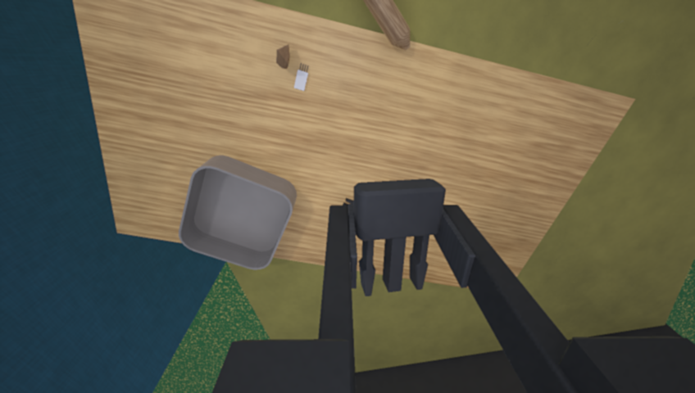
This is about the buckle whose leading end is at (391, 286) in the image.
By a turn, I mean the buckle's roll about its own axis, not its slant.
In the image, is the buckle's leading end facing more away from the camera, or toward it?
away

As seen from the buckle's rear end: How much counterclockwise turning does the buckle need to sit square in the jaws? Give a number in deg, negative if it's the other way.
-9

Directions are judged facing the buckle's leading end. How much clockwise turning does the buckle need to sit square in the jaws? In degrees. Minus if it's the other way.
-9

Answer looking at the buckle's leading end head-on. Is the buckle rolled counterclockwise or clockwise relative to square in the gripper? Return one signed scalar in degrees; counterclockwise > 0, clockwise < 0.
-9
